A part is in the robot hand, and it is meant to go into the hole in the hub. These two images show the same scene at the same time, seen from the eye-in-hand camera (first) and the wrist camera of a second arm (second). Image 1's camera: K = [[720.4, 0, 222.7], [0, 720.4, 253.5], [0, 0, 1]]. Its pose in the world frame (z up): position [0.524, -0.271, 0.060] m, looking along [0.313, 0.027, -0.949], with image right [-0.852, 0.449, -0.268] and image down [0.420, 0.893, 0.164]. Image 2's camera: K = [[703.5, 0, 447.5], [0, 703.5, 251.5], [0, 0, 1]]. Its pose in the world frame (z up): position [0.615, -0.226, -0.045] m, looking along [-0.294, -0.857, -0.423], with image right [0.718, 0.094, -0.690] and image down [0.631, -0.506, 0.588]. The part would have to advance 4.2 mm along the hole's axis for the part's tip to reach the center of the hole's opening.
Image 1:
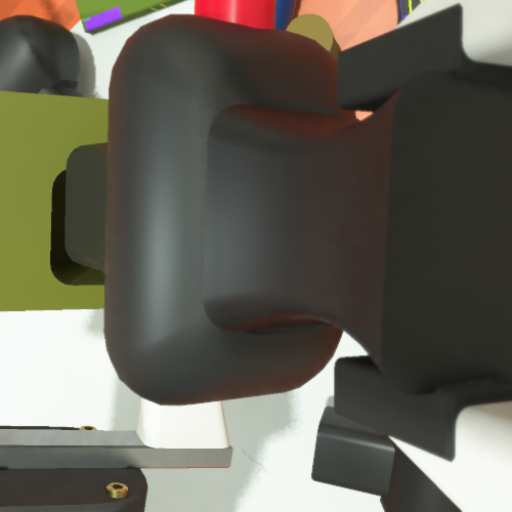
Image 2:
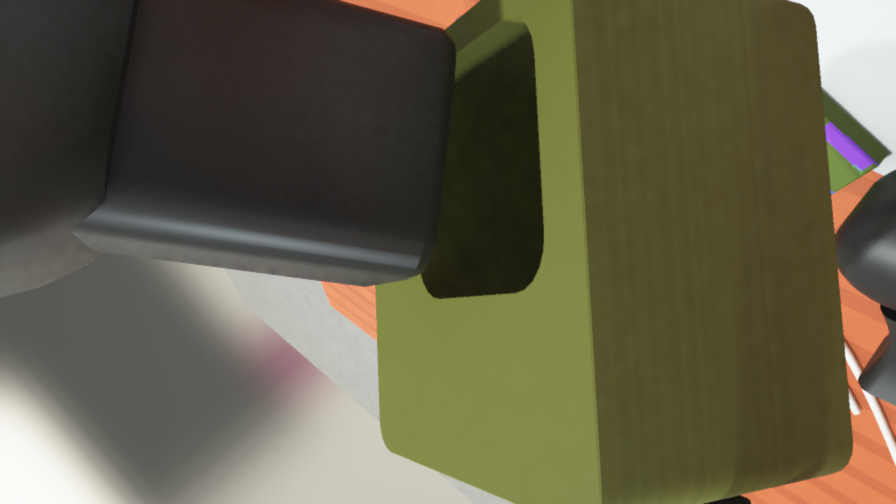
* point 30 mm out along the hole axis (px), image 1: (146, 254)
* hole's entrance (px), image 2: (467, 170)
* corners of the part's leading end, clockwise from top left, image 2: (460, 24), (433, 272), (367, 284), (390, 98)
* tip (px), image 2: (408, 170)
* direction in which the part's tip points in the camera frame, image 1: [-0.50, -0.09, 0.86]
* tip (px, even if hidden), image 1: (120, 206)
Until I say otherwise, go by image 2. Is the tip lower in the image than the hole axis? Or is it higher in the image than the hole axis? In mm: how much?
0.3 mm lower
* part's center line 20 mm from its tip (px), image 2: (208, 131)
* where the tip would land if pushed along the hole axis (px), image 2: (444, 172)
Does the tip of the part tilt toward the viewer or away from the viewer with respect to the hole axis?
toward
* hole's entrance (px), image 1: (111, 227)
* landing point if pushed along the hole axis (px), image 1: (115, 203)
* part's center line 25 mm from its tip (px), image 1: (173, 210)
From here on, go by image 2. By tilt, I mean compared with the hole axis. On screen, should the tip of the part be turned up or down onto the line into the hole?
up
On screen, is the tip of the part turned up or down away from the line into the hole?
down
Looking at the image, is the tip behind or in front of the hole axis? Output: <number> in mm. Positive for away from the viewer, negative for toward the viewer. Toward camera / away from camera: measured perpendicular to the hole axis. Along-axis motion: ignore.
5.3
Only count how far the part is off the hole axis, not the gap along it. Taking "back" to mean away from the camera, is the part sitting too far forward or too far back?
too far back
